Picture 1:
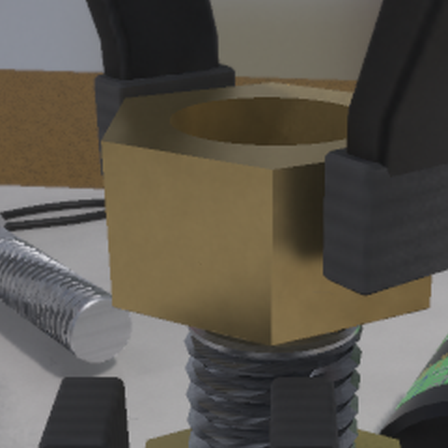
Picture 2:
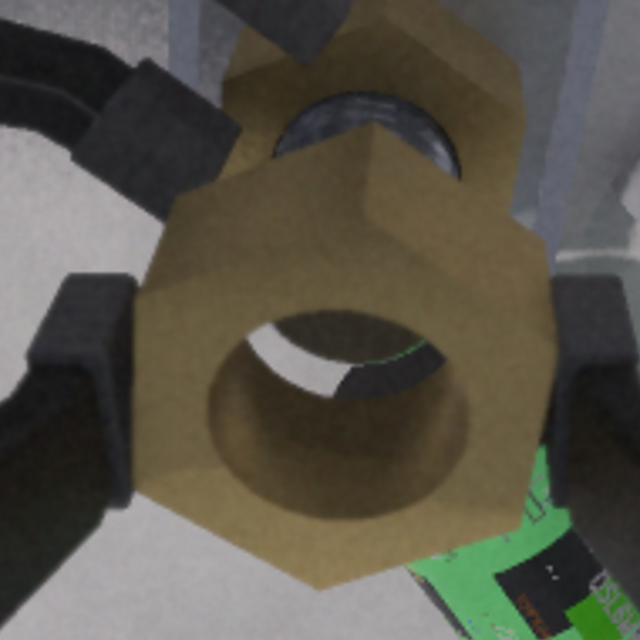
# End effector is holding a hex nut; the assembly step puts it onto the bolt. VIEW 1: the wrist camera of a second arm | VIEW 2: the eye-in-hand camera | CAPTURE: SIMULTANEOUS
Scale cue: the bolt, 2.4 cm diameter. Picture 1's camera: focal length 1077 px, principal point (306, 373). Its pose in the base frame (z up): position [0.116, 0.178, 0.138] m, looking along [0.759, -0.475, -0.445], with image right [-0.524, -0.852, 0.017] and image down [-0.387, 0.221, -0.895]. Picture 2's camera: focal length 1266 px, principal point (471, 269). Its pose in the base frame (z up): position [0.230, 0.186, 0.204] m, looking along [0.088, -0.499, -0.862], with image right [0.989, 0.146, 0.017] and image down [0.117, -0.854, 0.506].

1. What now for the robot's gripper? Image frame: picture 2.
It's lined up and straight, so guide it straight on.
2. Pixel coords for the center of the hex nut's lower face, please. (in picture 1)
(271, 275)
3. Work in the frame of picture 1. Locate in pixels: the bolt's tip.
(273, 311)
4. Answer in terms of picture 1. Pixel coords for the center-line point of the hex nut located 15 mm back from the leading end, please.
(272, 162)
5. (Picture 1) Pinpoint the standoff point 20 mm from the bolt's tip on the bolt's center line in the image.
(274, 163)
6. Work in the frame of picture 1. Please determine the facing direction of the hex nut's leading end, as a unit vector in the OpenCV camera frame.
[-0.02, 0.90, 0.45]
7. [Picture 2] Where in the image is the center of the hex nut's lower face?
(352, 306)
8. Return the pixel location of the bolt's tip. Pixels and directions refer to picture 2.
(353, 283)
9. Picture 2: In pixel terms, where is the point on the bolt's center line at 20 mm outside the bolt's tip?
(340, 388)
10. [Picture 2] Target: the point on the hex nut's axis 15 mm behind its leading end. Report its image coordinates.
(343, 387)
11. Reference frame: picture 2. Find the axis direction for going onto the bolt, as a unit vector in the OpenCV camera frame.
[-0.02, -0.51, 0.86]
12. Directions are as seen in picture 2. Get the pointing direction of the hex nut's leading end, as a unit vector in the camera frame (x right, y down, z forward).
[-0.02, -0.51, 0.86]
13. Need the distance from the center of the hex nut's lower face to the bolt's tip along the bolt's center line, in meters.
0.0050
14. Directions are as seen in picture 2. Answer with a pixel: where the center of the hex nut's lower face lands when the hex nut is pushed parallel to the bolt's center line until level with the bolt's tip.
(355, 282)
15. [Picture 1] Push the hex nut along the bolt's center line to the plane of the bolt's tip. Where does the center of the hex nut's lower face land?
(271, 311)
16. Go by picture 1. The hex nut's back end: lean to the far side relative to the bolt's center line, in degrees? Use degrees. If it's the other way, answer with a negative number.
0
